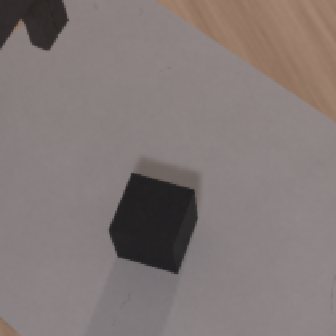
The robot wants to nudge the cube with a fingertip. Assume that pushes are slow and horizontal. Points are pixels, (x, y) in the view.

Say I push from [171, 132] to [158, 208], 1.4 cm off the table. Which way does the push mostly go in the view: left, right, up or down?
down

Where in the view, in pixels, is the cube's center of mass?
[155, 223]

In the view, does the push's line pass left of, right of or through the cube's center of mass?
Through it

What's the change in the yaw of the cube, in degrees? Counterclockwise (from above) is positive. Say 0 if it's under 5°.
0
